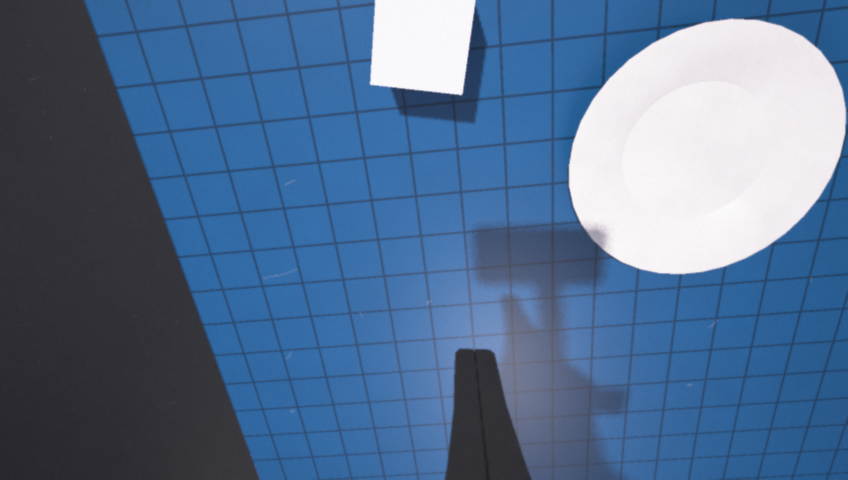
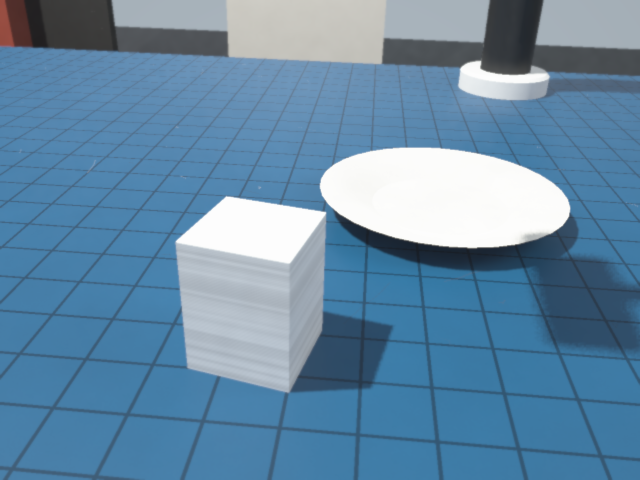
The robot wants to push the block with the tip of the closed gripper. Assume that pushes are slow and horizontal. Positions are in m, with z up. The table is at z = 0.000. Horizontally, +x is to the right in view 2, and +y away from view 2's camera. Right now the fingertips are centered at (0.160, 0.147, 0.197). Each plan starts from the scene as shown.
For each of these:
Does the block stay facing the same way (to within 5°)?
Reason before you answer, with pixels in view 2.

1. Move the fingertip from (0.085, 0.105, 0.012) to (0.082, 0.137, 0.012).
Center of mass: (256, 290)
Path: (189, 386) to (198, 329)
Looking along the push, its line passes 0.023 m left of the center of mass.
Pushing on the left turns it clockwise.
Answer: No.

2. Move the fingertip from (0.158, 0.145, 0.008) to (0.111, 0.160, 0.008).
Center of mass: (256, 290)
Path: (389, 331) to (275, 307)
Looking along the push, its line passes 0.019 m right of the center of mass.
Pushing on the right turns it counterclockwise.
Answer: No.
